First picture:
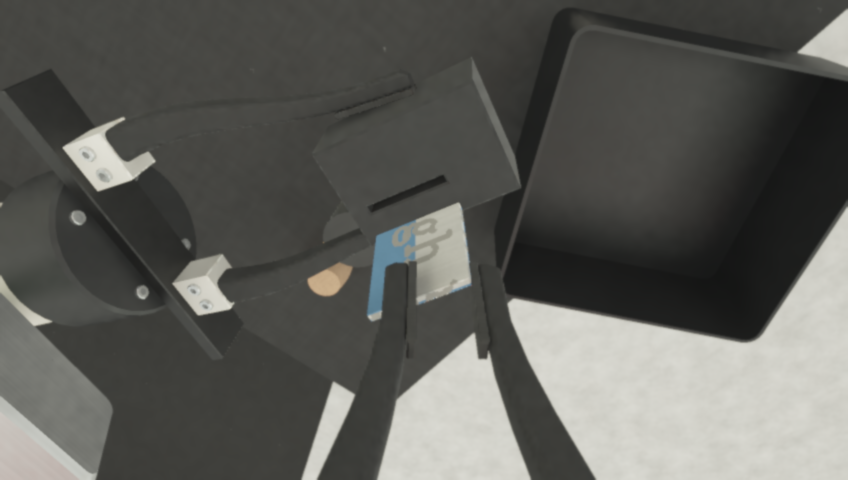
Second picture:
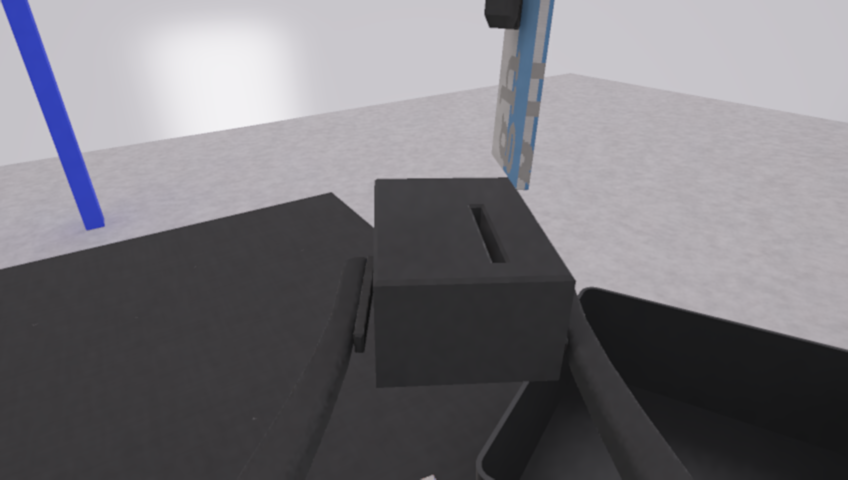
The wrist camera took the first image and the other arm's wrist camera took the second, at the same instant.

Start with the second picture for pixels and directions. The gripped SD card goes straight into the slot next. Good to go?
Not yet. Tilt the gripped SD card's back end 4 degrees towards the camera, pivoting on its leading end. Move the gripped SD card 3.0 mm left and 3.7 mm towards the camera. Then push it straight in.
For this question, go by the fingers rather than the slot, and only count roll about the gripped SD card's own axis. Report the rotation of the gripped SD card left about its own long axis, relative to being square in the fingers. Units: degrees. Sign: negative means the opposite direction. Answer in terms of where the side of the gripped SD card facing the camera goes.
-27
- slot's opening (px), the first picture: (406, 195)
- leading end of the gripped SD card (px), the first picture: (418, 222)
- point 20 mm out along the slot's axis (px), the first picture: (398, 233)
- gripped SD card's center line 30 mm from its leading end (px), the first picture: (418, 294)
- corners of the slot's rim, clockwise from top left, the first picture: (366, 207), (443, 175), (447, 182), (370, 214)
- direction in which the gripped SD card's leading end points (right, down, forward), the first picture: [-0.01, -0.55, 0.83]
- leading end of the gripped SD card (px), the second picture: (507, 170)
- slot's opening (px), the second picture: (486, 230)
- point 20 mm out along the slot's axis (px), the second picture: (495, 127)
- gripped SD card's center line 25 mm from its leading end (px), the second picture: (525, 27)
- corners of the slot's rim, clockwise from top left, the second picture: (470, 205), (481, 205), (506, 261), (493, 261)
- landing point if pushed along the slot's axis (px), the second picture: (502, 223)
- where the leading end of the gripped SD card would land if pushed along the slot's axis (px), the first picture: (421, 202)
